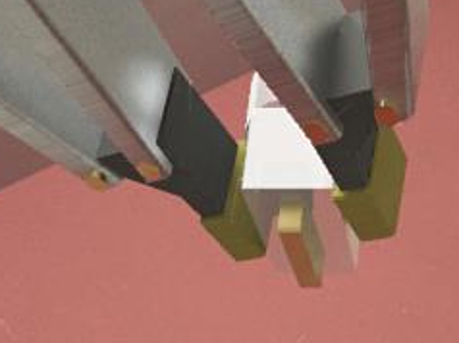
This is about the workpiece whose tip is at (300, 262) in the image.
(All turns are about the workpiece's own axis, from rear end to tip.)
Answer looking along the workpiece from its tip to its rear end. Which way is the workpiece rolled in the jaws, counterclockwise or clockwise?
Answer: clockwise
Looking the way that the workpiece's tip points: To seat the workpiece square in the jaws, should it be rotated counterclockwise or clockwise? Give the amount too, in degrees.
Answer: clockwise, 18°
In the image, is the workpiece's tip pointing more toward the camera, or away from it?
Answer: toward
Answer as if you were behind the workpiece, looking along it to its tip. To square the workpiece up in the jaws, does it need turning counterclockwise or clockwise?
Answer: clockwise
